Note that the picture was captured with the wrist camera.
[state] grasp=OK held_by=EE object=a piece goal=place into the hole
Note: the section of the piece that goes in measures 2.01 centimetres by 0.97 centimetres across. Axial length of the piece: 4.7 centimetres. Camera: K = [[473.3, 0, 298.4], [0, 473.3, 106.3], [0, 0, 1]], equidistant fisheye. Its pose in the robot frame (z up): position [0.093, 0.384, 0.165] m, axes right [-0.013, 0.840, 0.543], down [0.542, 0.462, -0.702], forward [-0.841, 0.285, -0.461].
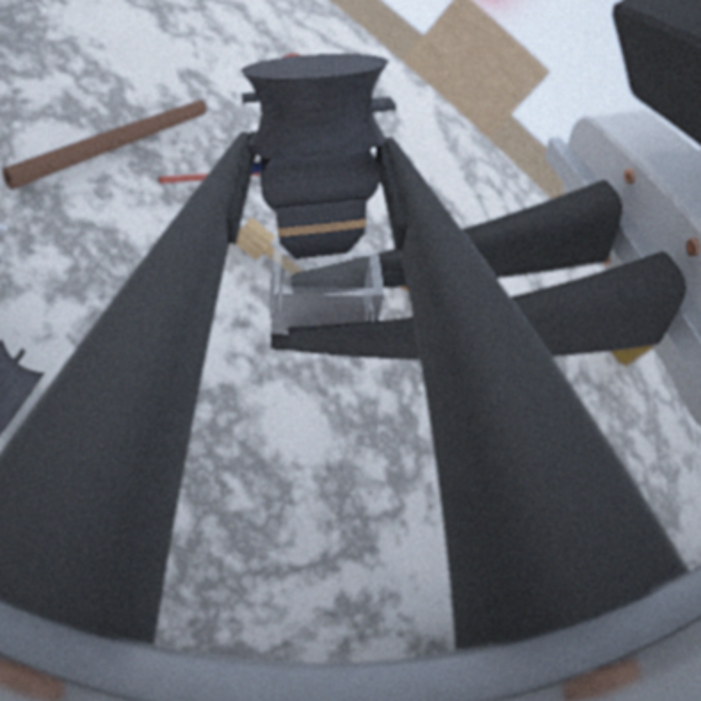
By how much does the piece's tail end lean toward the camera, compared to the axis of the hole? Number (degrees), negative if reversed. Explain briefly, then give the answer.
If it were straight, the piece would be seen about 49° from end-on
It's seen about 48° from end-on
Its tail end leans 49 - 48 = 1° toward the camera, so its leading end points away from the camera
Final answer: 1

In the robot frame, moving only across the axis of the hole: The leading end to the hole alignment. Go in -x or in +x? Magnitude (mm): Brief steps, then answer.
Move right ≈ 2.1 mm, along [0.08, 0.84, 0.53]
Move away from the camera ≈ -5.6 mm, along [-0.99, 0.15, -0.08]
x: 2.1 × 0.08 + -5.6 × -0.99 = 5.7 mm
Final answer: 5.7 mm +x

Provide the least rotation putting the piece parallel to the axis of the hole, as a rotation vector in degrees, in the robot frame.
[-4, 0, -1]

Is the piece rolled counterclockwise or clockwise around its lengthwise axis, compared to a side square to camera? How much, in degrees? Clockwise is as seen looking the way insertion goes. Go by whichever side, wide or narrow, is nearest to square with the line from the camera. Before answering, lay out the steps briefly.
Across its leading end, its midline runs from (293, 251) to (345, 245)
Square to the camera, that would run from (293, 248) to (346, 247)
So it's rolled about 8° counterclockwise
Final answer: 8 deg counterclockwise

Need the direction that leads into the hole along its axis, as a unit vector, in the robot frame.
[0.15, 0.52, -0.84]

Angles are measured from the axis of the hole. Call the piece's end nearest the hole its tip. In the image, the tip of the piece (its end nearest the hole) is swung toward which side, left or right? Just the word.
right

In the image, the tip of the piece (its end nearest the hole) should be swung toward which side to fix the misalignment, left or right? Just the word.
left

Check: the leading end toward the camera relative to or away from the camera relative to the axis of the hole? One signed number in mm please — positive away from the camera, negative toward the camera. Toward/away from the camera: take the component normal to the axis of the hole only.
5.6

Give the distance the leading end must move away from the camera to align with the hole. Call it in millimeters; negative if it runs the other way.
-5.6

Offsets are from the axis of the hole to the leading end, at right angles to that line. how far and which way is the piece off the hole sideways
2.1 mm left

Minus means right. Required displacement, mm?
-2.1 mm

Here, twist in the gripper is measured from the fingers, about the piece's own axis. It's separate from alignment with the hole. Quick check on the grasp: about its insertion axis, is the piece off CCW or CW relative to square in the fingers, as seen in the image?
CCW

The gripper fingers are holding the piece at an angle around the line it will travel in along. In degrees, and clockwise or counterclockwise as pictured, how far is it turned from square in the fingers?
8 degrees, counterclockwise

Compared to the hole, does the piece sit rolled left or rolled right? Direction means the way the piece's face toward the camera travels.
right

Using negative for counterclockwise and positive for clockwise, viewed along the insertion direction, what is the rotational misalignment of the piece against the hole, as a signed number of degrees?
-8°

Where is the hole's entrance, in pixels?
(326, 270)

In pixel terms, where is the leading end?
(319, 248)

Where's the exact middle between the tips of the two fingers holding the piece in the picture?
(316, 143)

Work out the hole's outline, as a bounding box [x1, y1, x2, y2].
[279, 253, 373, 288]

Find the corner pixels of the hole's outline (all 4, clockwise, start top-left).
(282, 253), (369, 256), (373, 288), (279, 285)

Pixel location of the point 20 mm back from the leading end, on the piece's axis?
(318, 181)

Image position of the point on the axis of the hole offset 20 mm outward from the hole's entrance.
(332, 204)

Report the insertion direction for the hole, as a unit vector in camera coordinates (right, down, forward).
[-0.03, 0.91, 0.41]

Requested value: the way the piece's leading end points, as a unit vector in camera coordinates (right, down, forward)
[0.04, 0.91, 0.41]

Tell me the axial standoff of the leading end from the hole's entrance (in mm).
2.1

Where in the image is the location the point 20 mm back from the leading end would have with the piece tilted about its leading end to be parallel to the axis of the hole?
(324, 181)

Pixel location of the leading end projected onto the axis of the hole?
(327, 264)

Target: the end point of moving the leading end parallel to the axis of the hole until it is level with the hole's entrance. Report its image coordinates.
(319, 254)

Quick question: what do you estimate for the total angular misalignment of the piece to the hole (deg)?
4

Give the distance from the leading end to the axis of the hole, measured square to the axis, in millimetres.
5.9
